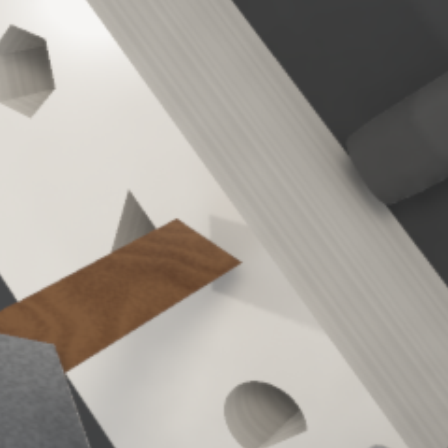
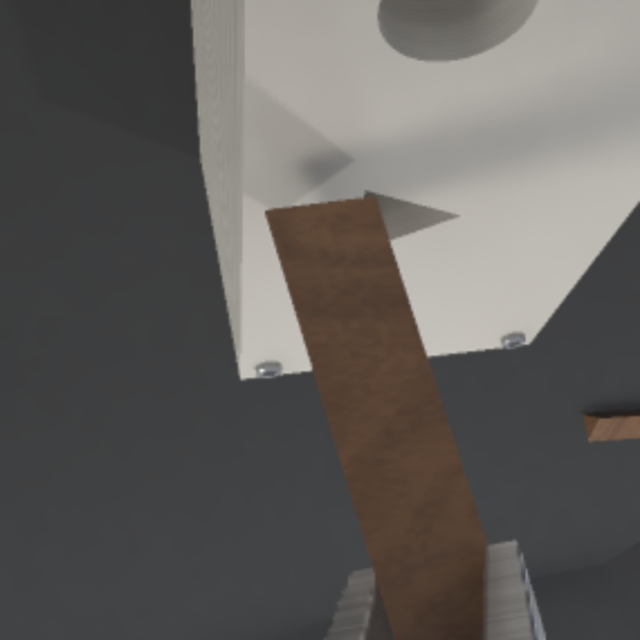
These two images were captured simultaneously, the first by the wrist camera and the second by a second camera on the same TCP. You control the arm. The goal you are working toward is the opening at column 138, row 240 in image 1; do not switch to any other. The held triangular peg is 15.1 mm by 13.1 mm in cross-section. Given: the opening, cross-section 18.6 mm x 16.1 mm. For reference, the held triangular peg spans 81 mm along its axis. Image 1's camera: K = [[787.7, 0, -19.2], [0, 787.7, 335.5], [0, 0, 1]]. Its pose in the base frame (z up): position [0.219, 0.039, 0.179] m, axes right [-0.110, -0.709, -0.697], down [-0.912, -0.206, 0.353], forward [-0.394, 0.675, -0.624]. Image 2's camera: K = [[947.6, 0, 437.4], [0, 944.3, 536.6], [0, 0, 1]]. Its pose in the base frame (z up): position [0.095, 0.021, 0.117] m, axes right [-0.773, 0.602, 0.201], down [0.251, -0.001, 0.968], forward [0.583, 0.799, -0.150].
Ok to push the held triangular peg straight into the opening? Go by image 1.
Not yet. Tilt the held triangular peg's tail end 6 deg nearer to the camera, pivoting on its tip. Roll it 24 deg clockwise, as seen from its tail end. Move the held triangular peg 8.7 mm toward the top of the picture and 14.9 mm further from the camera. Then guide it straight in.
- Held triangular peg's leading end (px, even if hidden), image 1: x=202, y=257
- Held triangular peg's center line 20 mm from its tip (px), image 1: x=134, y=297
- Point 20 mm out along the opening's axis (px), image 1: x=77, y=269
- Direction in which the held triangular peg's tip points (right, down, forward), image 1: [0.74, -0.40, 0.54]
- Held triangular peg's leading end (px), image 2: x=314, y=218
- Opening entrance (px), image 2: x=392, y=221
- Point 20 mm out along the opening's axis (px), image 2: x=419, y=347
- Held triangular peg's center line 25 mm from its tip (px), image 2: x=368, y=392
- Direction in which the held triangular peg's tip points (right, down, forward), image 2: [-0.30, -0.95, 0.13]
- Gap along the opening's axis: 4.5 mm
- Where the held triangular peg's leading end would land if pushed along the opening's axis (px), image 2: x=308, y=188
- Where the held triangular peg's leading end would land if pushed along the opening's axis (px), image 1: x=214, y=250

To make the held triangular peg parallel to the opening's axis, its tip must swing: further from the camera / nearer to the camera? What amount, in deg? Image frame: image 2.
Further, 1 deg

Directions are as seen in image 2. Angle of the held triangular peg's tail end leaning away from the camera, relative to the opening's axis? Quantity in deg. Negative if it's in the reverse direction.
1
